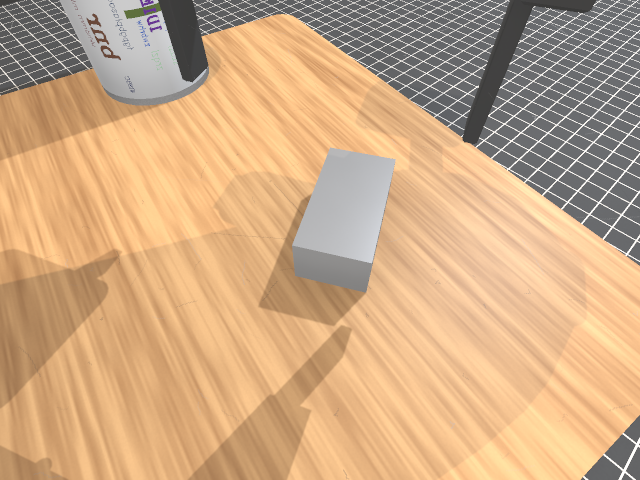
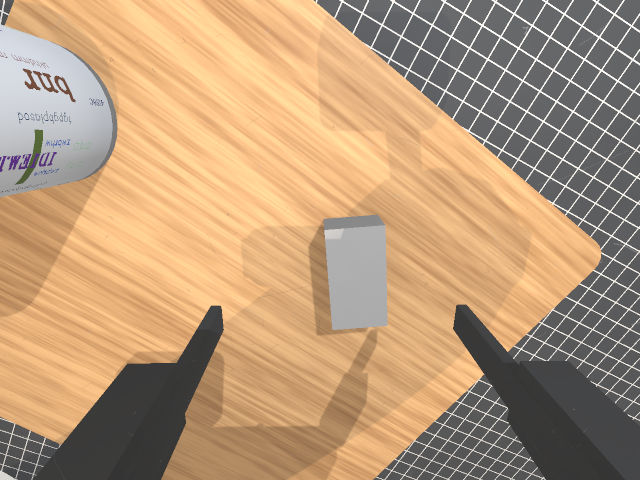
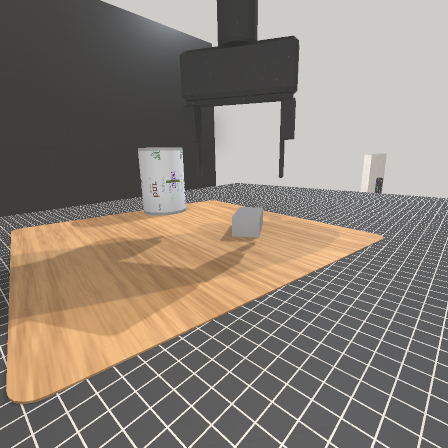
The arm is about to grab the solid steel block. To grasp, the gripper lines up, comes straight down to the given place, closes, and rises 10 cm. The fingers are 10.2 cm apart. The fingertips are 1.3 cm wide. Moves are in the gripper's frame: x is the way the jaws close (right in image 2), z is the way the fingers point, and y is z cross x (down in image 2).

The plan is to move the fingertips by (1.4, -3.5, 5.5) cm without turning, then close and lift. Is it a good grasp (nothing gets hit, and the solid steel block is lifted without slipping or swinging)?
No.

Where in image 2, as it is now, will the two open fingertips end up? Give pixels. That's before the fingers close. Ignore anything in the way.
(268, 211) and (447, 211)

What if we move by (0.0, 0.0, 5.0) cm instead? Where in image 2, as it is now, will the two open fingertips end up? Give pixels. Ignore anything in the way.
(245, 272) and (420, 271)

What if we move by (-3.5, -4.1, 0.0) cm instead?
(126, 227) and (379, 227)

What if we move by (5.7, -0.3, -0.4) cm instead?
(354, 316) and (590, 315)

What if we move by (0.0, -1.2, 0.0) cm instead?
(220, 291) and (457, 290)
